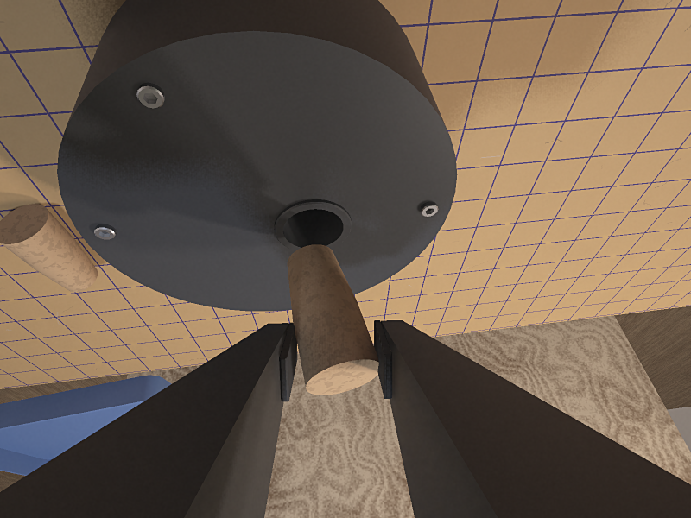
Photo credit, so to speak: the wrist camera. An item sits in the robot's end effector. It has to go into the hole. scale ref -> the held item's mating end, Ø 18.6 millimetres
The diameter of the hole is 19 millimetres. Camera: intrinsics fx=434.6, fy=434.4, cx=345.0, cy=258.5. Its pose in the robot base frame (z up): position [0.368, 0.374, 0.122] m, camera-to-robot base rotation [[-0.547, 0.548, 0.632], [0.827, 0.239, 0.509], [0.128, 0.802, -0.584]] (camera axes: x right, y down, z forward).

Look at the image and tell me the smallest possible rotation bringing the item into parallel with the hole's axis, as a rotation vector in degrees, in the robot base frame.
[6, 5, 0]
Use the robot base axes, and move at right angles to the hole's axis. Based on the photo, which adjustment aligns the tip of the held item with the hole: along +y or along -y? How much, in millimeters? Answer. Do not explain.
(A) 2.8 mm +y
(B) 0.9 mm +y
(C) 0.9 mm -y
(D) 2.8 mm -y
B
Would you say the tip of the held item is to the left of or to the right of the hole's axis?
left
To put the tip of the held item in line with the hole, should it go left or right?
right
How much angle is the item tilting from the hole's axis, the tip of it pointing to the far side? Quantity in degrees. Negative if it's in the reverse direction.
0
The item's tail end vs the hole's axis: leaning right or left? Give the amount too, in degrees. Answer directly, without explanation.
right, 8°
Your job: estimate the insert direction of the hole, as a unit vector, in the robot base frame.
[0.00, 0.00, -1.00]
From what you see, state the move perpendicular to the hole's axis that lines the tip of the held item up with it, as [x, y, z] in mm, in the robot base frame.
[-1.9, 0.9, 0.0]
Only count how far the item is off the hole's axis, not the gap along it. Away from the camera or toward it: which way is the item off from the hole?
away
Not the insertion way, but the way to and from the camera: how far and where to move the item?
1.1 mm closer to the camera
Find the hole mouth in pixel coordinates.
x=313, y=229
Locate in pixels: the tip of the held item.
x=310, y=260
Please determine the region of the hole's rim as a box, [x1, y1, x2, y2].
[283, 209, 343, 248]
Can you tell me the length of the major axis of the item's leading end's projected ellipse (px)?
47 px
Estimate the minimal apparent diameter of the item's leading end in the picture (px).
28 px
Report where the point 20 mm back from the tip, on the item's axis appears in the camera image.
x=326, y=316
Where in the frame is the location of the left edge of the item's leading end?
x=287, y=265
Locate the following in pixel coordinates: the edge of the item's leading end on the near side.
x=308, y=245
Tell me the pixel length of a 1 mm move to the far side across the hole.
2.1
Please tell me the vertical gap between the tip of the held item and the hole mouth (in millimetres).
10.8 mm
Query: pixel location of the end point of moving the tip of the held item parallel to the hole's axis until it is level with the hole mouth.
x=307, y=232
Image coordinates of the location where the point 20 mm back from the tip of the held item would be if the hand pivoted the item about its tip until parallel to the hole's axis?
x=316, y=318
